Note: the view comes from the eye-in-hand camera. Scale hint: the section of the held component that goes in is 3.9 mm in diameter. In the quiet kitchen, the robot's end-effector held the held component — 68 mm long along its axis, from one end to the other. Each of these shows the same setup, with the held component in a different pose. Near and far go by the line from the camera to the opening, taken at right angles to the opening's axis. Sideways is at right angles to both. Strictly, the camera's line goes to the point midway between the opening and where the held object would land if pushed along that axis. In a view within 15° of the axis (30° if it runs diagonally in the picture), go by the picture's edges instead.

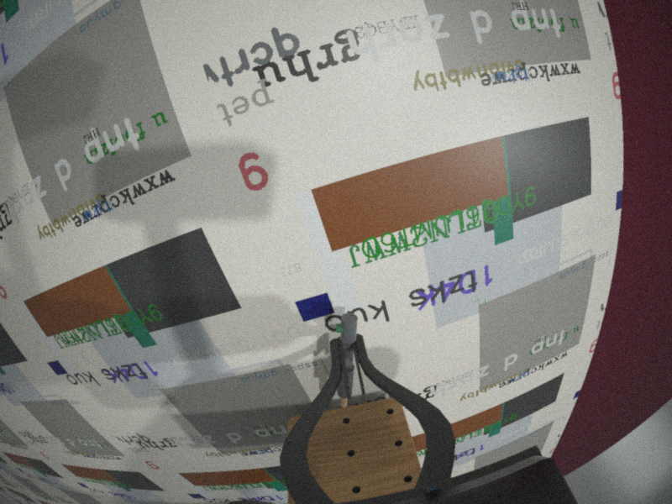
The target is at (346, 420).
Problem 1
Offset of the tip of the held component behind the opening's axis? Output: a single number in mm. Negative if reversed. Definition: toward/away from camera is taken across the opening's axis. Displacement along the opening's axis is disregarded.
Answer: 3.2

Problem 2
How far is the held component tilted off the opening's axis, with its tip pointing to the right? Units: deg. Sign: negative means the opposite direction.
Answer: -12.1

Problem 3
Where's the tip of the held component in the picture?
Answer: (343, 406)

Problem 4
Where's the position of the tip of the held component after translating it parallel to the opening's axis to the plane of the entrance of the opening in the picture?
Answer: (346, 416)

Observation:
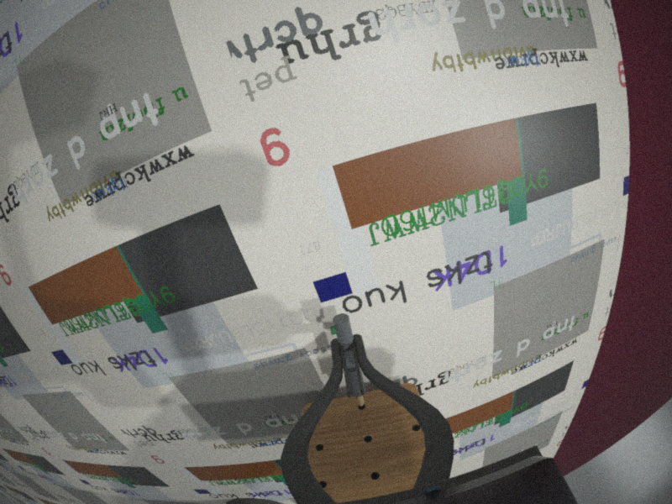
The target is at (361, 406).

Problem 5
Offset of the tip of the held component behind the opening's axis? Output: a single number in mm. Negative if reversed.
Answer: 0.0

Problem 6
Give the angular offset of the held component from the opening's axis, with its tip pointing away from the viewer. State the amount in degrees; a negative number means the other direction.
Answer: 0.0

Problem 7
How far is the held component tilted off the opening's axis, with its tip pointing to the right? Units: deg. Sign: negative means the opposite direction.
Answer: 0.0

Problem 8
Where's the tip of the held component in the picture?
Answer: (361, 404)

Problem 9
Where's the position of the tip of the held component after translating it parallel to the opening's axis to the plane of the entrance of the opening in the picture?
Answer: (361, 406)

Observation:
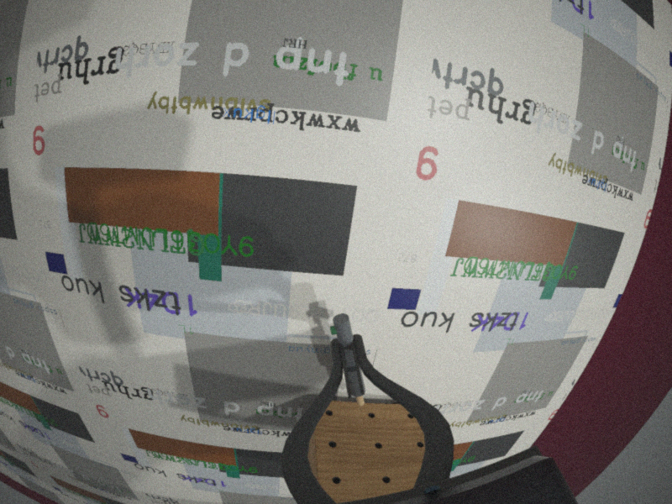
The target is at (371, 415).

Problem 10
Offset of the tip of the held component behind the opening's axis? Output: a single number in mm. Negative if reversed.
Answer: -5.8

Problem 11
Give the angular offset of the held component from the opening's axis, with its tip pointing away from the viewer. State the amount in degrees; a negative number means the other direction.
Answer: 14.2

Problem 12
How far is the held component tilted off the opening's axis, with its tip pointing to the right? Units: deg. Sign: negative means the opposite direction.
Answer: 20.2

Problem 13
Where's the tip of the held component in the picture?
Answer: (361, 404)

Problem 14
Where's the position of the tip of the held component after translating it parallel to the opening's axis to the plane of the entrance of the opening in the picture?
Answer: (356, 416)

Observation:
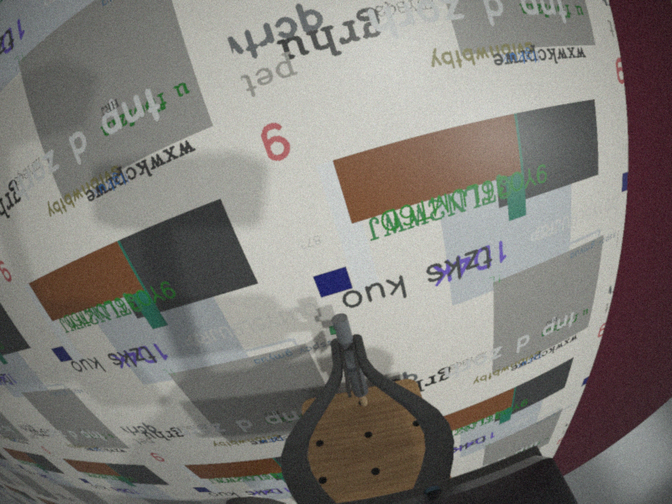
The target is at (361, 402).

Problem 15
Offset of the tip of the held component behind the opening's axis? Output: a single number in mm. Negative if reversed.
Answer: -2.6

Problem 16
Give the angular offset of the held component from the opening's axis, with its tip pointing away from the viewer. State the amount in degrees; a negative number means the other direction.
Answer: -1.1

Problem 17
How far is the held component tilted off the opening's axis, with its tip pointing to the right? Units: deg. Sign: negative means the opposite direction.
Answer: 2.2

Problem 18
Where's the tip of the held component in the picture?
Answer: (364, 405)

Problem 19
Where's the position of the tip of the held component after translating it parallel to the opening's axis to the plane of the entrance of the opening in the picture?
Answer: (364, 405)

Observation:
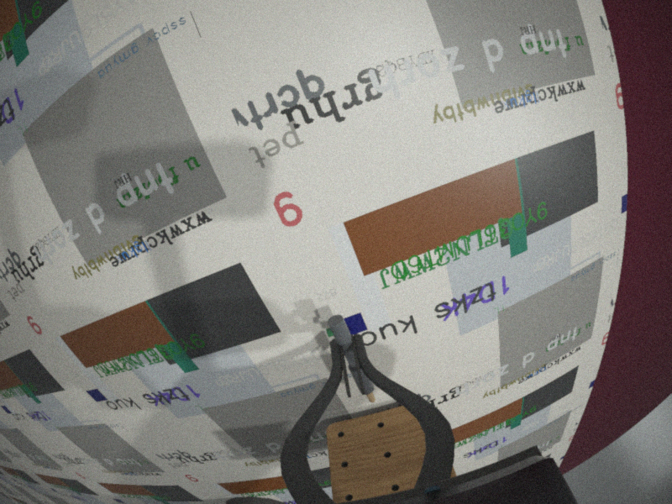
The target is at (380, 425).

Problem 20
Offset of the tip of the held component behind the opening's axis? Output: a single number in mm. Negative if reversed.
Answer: -1.1

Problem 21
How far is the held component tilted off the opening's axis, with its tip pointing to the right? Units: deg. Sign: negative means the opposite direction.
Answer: 4.4

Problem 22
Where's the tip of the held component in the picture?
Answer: (373, 401)

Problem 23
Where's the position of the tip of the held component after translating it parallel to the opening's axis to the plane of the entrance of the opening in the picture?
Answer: (381, 426)

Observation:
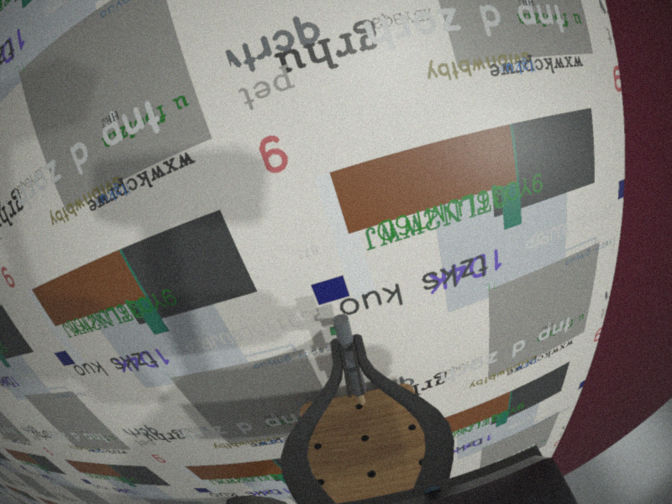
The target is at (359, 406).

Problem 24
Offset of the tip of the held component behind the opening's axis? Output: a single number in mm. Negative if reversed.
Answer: -2.3

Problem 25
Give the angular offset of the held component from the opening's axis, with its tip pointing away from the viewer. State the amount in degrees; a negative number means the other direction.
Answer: 0.8

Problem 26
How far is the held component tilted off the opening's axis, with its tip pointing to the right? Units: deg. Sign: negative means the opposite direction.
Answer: 1.0

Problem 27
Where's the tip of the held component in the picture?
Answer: (362, 403)

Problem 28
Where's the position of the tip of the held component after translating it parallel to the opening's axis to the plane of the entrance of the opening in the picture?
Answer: (363, 408)

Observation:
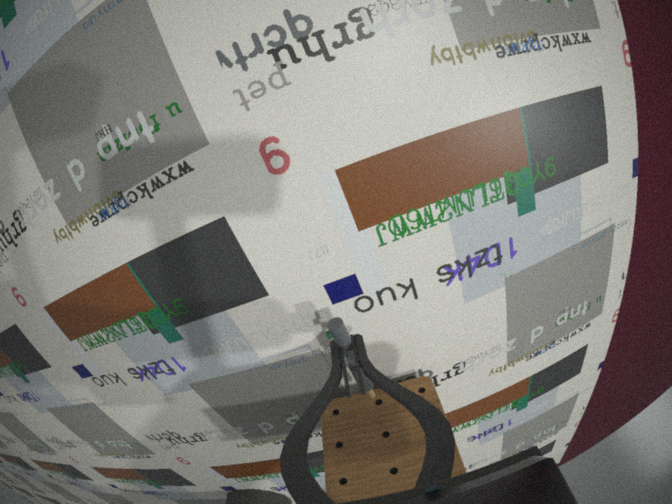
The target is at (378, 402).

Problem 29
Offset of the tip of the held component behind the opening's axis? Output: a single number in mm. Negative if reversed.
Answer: 1.9

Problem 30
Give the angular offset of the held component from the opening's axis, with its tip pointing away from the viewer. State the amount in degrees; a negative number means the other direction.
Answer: 2.0

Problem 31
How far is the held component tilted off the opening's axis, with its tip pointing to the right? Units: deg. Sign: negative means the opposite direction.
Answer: 4.9

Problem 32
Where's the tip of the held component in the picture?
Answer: (372, 396)

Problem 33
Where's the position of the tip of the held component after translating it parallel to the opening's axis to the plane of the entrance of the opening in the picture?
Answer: (374, 401)

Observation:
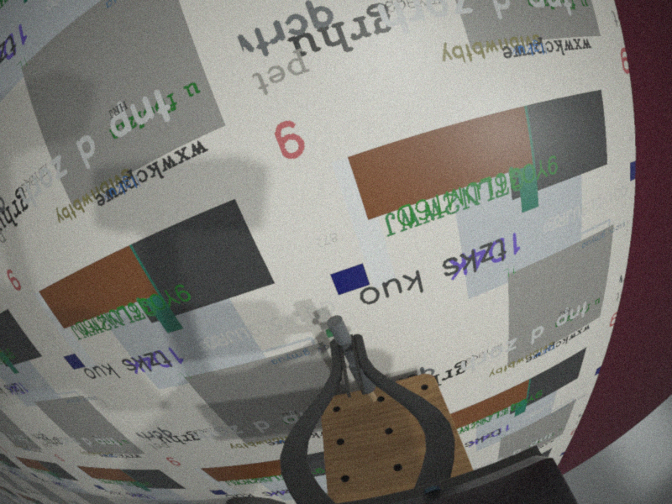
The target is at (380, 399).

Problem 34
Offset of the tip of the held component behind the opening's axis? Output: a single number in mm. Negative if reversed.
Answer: -0.5

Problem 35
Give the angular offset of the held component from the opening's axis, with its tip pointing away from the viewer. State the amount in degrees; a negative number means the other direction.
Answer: 0.6

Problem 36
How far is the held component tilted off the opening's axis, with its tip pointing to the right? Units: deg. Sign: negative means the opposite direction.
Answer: 7.4

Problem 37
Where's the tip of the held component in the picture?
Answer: (374, 400)

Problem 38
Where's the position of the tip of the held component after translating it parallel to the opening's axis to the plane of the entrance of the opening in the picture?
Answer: (374, 401)
